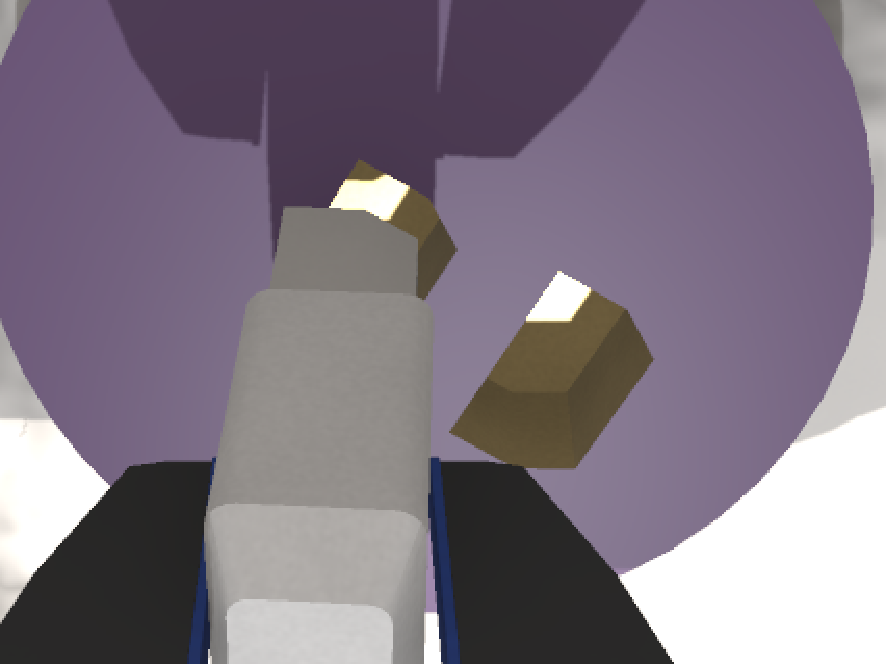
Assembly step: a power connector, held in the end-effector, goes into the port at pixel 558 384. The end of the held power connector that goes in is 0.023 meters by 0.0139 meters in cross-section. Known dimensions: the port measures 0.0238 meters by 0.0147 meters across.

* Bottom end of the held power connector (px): (351, 298)
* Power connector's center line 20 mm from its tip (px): (338, 422)
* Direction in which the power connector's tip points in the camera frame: [0.07, -0.46, 0.89]
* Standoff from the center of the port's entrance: 8.5 mm
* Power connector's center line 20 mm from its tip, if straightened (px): (336, 392)
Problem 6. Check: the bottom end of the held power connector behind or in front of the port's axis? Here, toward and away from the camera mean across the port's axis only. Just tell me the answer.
In front
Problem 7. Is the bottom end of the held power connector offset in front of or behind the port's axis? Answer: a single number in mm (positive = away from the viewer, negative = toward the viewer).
-14.0
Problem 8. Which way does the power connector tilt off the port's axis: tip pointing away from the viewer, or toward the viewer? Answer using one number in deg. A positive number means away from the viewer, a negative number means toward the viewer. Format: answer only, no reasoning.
-10
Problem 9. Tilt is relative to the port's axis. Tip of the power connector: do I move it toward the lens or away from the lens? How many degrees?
Away from the lens, 10°
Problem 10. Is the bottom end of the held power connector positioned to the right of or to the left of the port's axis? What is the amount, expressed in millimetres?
Left, 22.9 mm
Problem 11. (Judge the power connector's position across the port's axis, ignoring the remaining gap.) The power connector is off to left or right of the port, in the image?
Left
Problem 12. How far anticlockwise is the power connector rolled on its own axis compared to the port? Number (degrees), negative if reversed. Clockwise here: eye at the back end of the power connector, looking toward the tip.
29
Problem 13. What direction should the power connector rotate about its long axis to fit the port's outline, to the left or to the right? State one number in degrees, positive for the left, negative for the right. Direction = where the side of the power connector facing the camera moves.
-29
